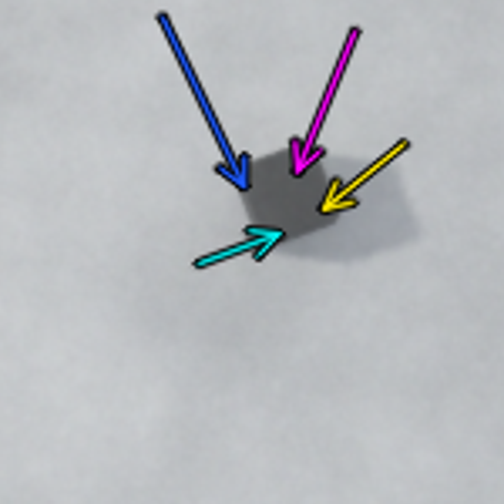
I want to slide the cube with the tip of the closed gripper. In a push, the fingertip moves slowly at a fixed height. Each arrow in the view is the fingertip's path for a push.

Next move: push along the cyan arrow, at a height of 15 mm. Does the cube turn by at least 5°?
Yes
